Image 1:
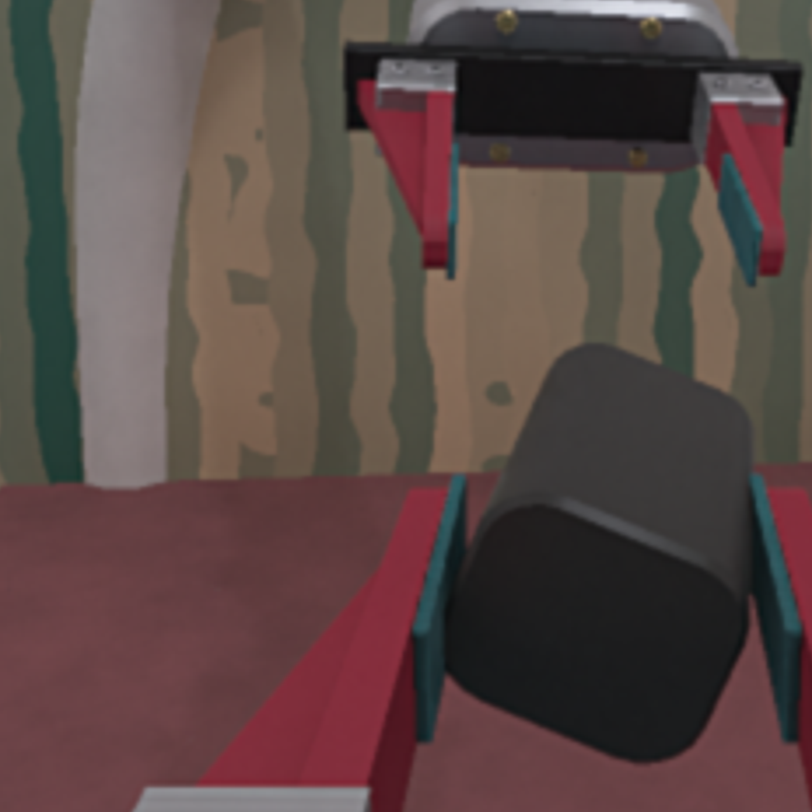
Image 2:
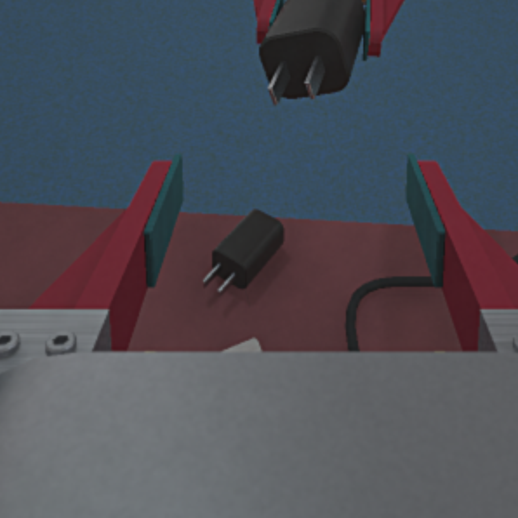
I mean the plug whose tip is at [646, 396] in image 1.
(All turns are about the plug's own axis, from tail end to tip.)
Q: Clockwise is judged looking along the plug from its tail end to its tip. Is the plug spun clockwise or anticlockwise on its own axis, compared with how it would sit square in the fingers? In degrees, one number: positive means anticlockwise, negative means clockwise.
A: -21
